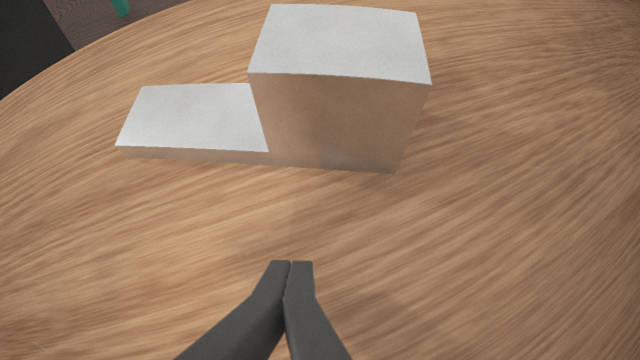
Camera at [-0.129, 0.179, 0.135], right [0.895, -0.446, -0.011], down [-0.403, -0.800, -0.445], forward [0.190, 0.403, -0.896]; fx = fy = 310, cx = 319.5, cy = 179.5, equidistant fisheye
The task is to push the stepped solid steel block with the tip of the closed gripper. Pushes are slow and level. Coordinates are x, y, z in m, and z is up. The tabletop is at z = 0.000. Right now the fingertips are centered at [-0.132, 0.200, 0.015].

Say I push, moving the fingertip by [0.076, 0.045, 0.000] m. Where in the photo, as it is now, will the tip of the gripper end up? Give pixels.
[394, 121]

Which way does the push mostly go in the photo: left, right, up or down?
up

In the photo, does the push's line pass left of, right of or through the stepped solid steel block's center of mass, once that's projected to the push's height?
Right of it

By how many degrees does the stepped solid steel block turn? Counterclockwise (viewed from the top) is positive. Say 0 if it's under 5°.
22

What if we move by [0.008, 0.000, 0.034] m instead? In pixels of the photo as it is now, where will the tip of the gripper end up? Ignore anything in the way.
[305, 250]

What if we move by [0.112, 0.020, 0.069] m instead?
[539, 31]

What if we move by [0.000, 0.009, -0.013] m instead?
[286, 265]
